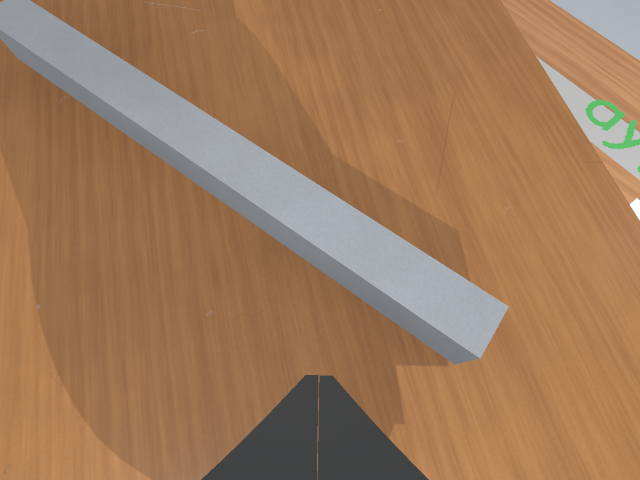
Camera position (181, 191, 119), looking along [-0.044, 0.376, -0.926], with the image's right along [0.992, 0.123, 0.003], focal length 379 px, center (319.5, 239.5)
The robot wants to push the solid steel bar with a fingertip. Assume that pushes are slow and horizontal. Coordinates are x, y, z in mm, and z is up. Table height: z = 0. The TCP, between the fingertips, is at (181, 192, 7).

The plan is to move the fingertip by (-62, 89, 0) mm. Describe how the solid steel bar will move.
It slides along with almost no turn.
